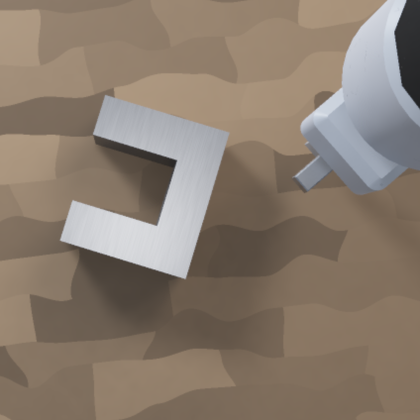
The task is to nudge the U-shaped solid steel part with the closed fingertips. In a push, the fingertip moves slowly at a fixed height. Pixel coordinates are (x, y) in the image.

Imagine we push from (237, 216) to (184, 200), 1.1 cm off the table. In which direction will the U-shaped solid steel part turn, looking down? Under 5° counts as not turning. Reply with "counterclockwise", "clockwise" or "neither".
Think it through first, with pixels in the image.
In the image, it goes mostly left.
The center of mass is at (152, 191).
The push's line passes through the center of mass.
Pushing left, through the center of mass, slides it with almost no turn.
Answer: neither
